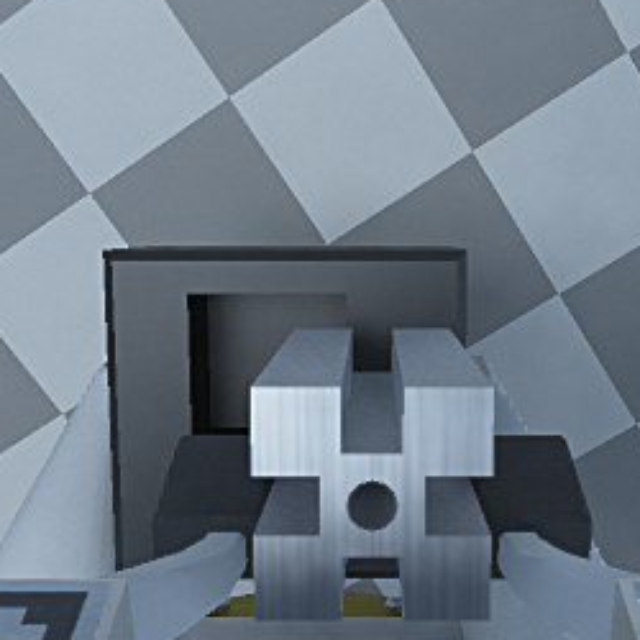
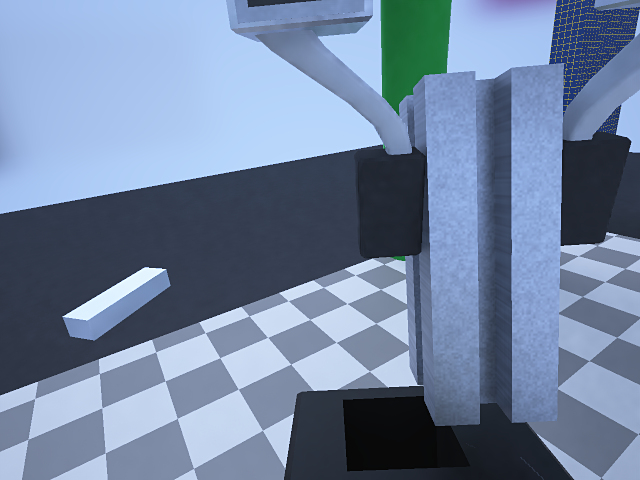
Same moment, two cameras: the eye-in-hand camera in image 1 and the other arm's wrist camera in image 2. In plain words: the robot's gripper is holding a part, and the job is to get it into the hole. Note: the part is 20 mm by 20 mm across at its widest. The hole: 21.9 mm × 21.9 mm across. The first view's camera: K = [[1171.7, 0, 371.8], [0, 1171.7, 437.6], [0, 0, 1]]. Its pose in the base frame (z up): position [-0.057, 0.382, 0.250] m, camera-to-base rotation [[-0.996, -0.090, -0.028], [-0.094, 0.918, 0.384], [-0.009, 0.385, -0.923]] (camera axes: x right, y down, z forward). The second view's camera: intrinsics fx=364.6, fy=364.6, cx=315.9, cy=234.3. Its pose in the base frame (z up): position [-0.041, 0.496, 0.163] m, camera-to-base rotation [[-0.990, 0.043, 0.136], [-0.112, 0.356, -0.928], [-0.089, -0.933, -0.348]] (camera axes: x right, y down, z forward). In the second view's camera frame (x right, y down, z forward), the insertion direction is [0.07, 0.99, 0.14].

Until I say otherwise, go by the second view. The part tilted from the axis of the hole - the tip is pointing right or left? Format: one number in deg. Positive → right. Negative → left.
0

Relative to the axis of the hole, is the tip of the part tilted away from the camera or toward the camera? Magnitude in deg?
0°

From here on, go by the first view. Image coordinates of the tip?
[372, 405]

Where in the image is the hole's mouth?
[268, 373]

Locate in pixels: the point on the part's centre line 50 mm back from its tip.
[372, 488]

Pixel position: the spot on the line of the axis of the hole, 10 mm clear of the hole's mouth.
[261, 382]

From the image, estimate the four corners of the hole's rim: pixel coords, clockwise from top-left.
[187, 293], [347, 293], [347, 450], [191, 450]

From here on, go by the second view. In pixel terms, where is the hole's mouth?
[397, 428]

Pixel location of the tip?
[472, 389]

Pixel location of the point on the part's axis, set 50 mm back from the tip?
[468, 125]

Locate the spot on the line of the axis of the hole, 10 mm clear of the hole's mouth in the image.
[395, 383]

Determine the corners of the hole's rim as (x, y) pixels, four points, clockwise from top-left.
[342, 399], [435, 395], [470, 466], [347, 471]

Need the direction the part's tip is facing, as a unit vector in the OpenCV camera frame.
[0.07, 0.99, 0.14]

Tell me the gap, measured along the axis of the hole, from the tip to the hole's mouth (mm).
9.7 mm

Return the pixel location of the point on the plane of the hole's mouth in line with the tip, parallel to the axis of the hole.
[473, 435]

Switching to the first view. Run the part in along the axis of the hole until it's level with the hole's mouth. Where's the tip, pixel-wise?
[372, 395]

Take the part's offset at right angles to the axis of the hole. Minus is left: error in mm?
14.4 mm

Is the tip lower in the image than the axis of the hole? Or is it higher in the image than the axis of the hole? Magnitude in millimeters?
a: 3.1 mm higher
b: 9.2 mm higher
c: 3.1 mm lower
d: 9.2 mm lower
c

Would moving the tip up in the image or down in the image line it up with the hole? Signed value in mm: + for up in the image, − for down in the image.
+3.1
